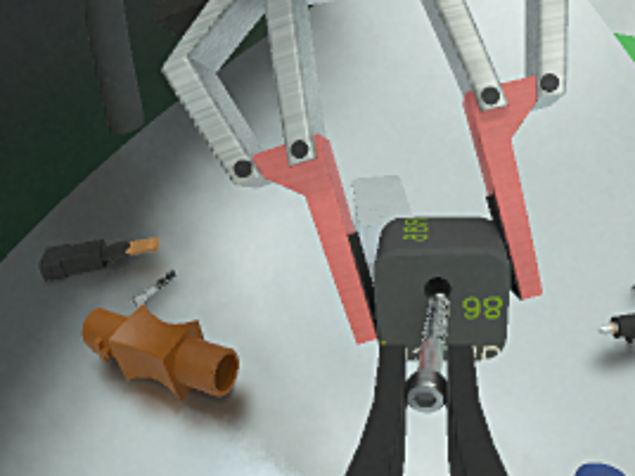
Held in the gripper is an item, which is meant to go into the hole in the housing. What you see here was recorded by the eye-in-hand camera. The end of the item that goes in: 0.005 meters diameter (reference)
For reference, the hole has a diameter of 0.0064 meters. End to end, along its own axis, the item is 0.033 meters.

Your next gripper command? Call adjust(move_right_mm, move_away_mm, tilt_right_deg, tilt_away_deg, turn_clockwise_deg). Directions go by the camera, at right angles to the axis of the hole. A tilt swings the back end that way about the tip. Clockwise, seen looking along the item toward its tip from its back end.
adjust(-0.4, -2.2, 6, -4, 0)
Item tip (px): [439, 302]
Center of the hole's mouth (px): [437, 289]
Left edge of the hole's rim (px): [423, 290]
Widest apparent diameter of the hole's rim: 27 px
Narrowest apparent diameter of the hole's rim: 24 px
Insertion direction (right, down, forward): [0.00, -0.49, 0.87]
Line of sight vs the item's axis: 33°
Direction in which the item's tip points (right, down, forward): [0.10, -0.55, 0.83]
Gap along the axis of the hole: 2 mm
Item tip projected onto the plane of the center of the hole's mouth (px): [439, 297]
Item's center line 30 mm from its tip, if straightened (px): [442, 380]
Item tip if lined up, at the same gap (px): [437, 293]
